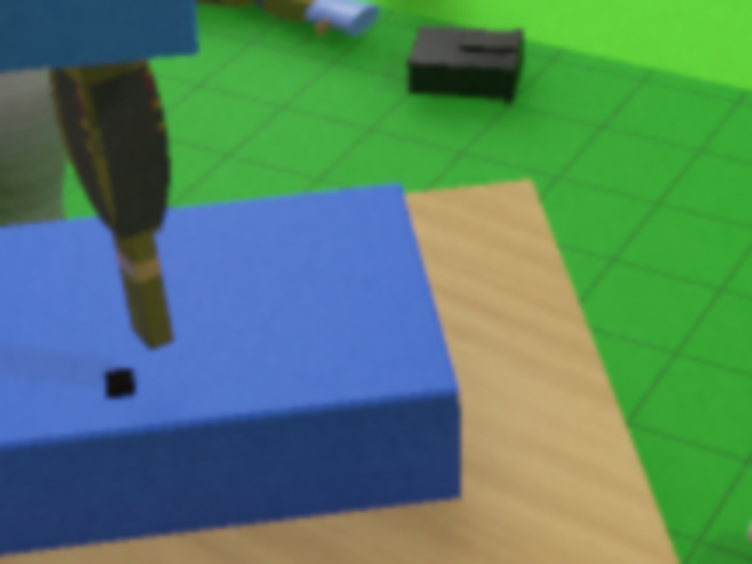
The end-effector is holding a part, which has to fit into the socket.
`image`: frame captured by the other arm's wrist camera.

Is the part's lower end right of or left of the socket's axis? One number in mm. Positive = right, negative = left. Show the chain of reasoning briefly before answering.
Tip at (153, 335), socket at (120, 383)
Gap along the axis ≈ 7.3 mm
Pushed straight in, it lands at (159, 379)
Its miss has a component of 39.6 px right
Scale that way ≈ 7.68 px/mm
Offset = 39.6 / 7.68 = 5.2 mm
So: 5.2
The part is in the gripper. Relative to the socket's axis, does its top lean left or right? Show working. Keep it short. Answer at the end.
Tip at (153, 335)
30 mm back along its center line: (113, 136)
If it were straight, that would be at (125, 134)
The difference has a component of 11.9 px left
At about 8.43 px/mm, that's 11.9 / 8.43 = 1.4 mm
Its top leans asin(1.4 / 30) = 3° that way, so its tip points right
So: left
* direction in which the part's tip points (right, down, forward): [0.09, 0.78, 0.62]
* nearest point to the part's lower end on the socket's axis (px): (113, 339)
